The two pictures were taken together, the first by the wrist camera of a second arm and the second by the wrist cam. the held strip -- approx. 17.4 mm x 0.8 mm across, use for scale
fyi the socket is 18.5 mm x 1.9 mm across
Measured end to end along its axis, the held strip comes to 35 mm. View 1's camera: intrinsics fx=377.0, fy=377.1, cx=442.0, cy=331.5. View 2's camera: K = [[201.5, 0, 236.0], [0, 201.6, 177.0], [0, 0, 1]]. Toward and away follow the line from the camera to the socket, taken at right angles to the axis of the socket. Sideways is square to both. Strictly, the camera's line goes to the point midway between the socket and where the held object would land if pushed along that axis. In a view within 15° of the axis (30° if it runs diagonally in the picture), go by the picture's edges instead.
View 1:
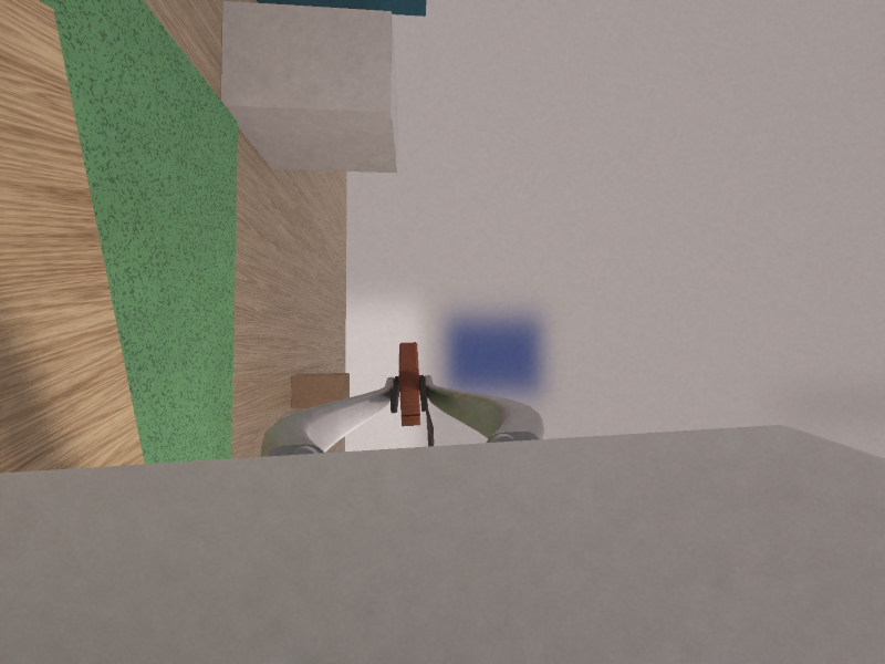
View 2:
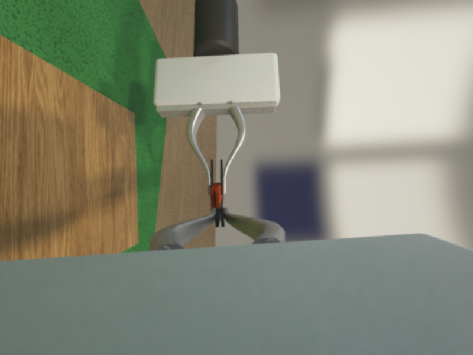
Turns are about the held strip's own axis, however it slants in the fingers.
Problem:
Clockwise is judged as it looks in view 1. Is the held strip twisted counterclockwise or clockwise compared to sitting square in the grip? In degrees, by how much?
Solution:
counterclockwise, 5.9°
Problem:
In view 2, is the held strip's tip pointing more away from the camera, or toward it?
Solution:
away
